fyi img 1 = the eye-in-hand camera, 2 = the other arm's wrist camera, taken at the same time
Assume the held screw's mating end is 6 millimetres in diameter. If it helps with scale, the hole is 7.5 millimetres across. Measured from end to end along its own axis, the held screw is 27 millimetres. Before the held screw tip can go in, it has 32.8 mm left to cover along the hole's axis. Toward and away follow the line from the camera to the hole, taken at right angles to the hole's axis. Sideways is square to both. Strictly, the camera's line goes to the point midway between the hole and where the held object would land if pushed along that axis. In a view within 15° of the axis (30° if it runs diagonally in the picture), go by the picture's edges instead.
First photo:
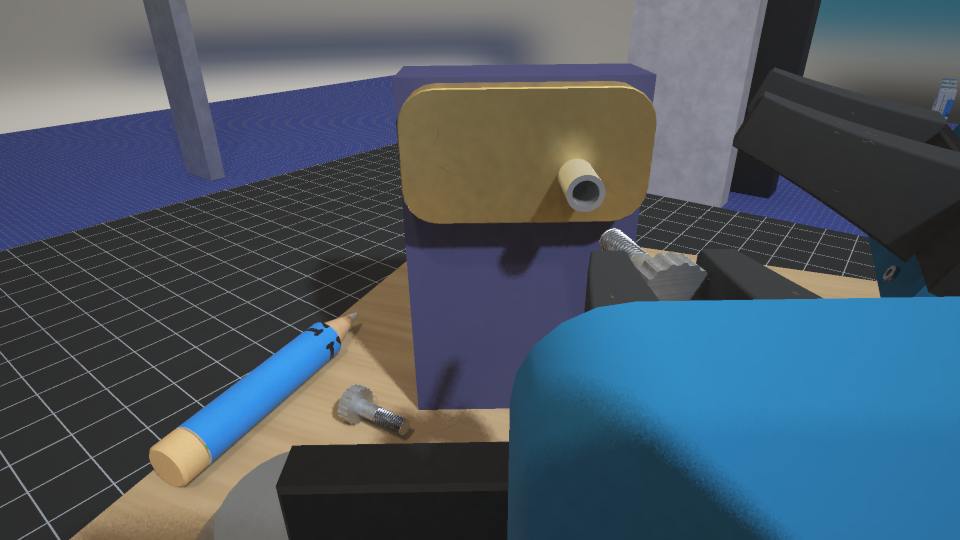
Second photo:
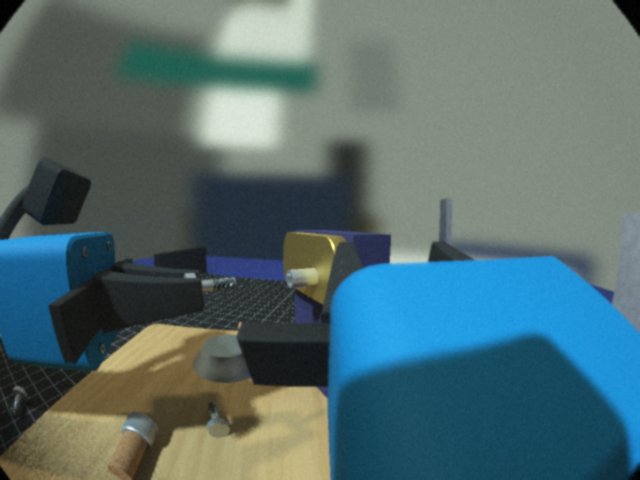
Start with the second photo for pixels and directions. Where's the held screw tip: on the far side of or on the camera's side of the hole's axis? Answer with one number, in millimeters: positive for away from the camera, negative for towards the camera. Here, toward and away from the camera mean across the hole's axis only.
0.4
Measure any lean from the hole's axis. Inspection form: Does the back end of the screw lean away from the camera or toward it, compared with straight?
The back end leans 11° toward the camera.
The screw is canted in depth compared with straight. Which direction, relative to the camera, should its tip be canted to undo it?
Toward the camera
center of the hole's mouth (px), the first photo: [585, 193]
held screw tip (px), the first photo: [611, 240]
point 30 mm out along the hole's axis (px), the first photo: [610, 237]
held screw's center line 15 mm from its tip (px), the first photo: [643, 270]
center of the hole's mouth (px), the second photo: [289, 278]
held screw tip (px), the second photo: [234, 282]
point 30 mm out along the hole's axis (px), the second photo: [239, 283]
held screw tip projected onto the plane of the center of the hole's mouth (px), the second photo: [289, 278]
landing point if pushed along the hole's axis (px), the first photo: [584, 192]
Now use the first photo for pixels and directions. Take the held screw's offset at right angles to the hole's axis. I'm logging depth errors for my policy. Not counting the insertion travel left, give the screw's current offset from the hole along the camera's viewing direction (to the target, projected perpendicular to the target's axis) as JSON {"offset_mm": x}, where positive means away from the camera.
{"offset_mm": -0.7}
